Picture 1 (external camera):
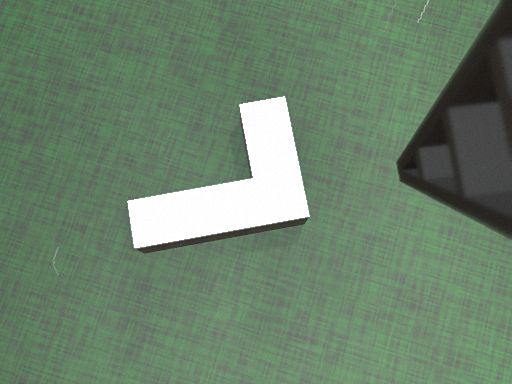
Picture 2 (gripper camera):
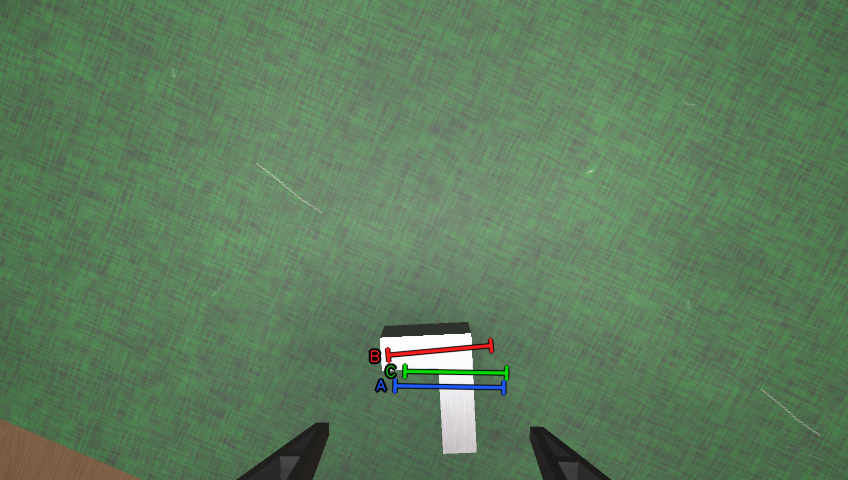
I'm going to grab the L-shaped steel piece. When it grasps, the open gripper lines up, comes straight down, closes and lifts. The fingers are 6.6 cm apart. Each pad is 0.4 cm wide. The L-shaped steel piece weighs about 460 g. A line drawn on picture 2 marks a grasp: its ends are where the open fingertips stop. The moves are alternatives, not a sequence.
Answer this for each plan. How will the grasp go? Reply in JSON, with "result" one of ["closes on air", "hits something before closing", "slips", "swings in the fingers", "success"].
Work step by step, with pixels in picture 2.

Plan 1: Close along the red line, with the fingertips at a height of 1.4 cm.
Open fingertips: (388, 355) and (491, 345)
Way in: a finger hits the L-shaped steel piece at (381, 365).
Answer: {"result": "hits something before closing"}

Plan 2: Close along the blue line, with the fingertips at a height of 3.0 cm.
Open fingertips: (395, 385) and (503, 387)
Way in: clear.
Between the pads: nothing. They close 0.5 cm short of it.
Answer: {"result": "closes on air"}
